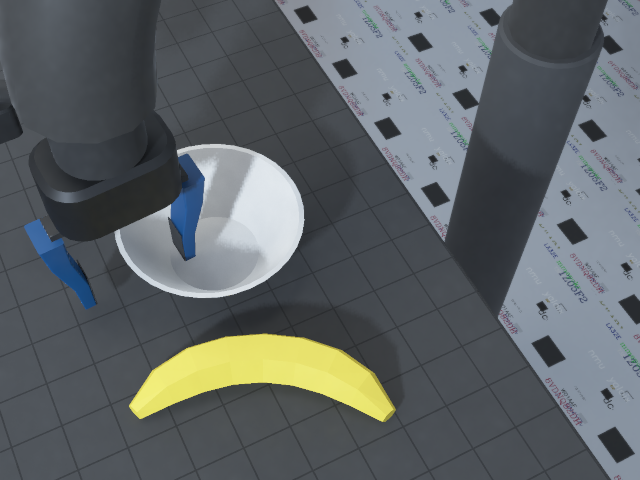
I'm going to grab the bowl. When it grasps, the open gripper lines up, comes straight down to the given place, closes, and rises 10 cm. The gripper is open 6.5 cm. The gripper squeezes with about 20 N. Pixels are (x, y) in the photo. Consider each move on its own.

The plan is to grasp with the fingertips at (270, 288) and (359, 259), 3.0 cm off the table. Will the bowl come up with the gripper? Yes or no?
No

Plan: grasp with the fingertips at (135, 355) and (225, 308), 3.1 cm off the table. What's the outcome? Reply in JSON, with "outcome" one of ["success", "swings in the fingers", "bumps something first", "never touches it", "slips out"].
{"outcome": "bumps something first"}

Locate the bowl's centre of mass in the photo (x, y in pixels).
(212, 239)
